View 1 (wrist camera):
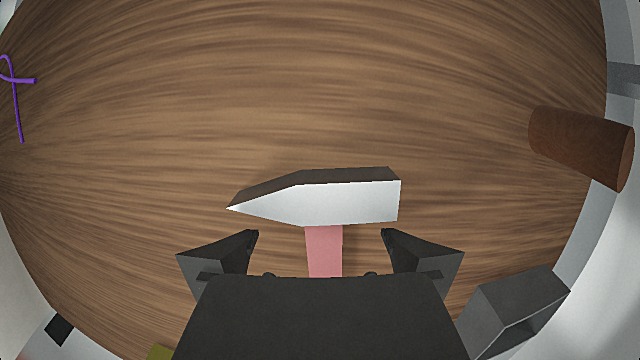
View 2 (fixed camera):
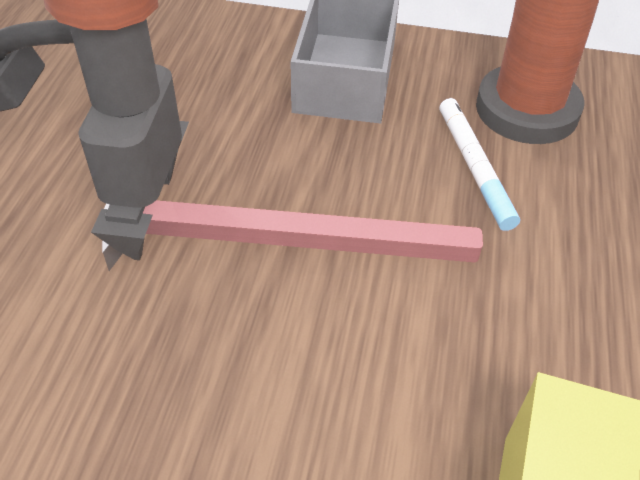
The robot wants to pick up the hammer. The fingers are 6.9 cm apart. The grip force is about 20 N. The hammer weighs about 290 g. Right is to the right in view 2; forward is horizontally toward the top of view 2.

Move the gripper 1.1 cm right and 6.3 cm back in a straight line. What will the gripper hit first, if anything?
The hammer
